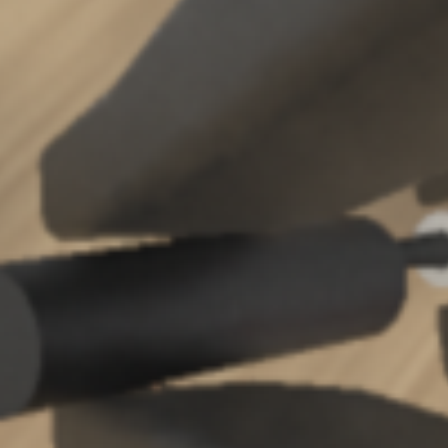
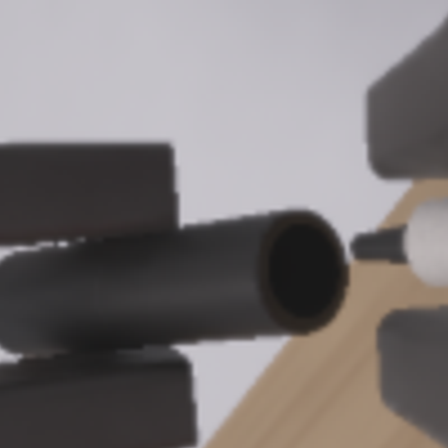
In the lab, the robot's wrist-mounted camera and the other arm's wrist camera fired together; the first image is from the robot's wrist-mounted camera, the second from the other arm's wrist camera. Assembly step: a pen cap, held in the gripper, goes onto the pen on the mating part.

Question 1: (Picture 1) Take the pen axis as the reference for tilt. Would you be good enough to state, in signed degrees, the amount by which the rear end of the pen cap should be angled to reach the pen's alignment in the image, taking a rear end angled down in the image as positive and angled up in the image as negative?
-2.7°

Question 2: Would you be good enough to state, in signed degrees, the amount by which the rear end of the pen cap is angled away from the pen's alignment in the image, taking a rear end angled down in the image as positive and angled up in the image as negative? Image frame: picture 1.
+2.7°

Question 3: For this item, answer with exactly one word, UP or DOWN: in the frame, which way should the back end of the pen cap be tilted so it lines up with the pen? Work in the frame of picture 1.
UP

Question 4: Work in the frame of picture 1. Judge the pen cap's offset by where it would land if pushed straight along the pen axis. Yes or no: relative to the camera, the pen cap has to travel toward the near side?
No

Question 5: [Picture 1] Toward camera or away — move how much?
1.2 mm away from the camera.

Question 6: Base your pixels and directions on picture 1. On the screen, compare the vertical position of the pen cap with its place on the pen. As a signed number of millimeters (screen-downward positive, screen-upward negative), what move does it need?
-1.9 mm

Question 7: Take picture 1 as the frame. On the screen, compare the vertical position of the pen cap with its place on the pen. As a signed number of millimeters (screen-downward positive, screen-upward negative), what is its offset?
+1.9 mm

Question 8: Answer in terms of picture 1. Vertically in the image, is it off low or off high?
Low
